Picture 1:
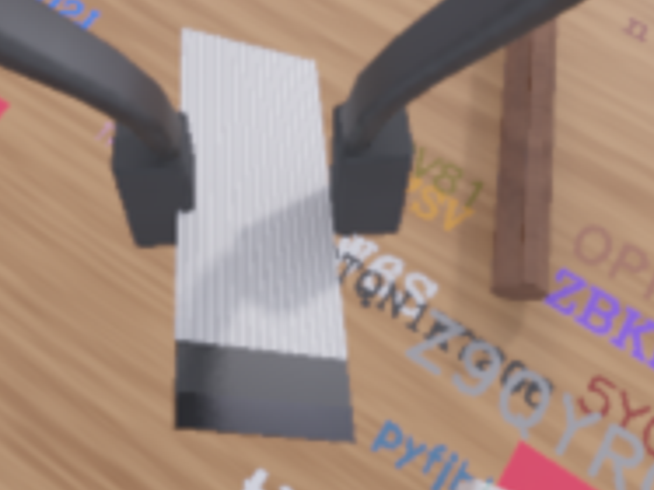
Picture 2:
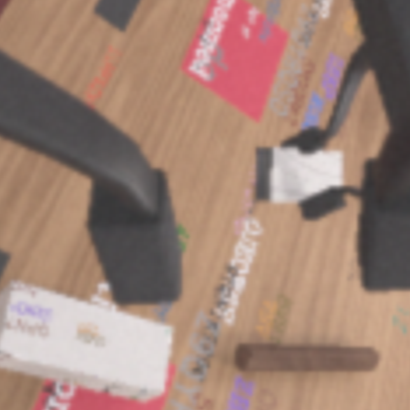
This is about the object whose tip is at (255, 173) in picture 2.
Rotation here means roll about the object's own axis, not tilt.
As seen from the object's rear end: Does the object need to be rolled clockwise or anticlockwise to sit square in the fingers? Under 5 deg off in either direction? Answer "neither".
Clockwise

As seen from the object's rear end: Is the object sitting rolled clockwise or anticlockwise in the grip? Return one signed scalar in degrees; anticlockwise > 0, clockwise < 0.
+23.5

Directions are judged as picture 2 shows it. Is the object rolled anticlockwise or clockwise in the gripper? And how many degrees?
Clockwise, 23.5 deg
